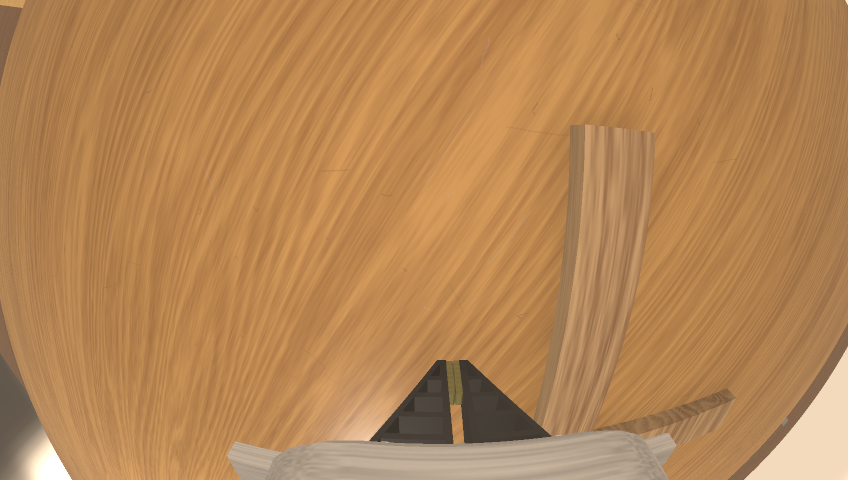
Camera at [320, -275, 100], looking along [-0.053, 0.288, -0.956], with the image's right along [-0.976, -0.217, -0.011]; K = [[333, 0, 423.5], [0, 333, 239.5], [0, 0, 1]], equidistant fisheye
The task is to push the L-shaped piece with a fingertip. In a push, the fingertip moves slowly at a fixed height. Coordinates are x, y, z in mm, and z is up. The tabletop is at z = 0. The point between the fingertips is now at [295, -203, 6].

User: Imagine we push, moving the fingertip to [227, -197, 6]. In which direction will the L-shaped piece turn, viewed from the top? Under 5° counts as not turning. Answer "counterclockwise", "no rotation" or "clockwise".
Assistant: no rotation

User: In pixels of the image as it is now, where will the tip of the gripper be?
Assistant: [599, 392]
